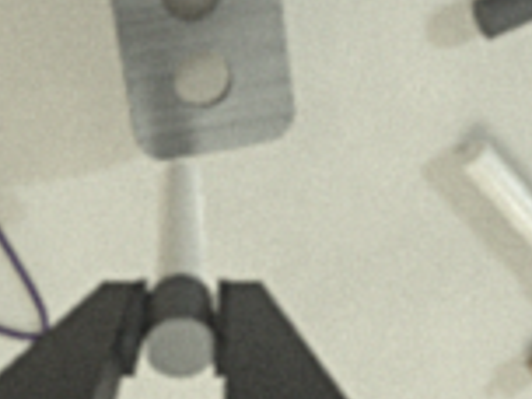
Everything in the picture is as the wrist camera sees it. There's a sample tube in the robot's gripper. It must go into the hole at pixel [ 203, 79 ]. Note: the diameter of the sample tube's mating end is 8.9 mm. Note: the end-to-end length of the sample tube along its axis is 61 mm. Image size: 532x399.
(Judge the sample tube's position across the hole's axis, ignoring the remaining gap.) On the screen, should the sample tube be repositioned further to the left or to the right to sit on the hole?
It should be repositioned further to the right.
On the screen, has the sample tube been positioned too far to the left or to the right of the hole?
It has been positioned too far to the left.
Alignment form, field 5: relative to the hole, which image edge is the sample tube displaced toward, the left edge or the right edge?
Left edge
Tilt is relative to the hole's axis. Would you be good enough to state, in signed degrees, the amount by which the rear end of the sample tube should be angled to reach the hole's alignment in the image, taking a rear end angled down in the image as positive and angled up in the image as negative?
-8°
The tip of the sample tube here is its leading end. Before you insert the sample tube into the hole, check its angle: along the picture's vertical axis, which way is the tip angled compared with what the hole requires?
Up
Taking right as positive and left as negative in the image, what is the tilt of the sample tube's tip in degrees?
8°
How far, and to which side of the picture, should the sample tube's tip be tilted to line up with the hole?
8° to the left
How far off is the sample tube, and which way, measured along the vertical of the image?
21 mm toward the bottom
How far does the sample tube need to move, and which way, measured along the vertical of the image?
21 mm toward the top
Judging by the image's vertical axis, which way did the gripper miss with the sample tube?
Down
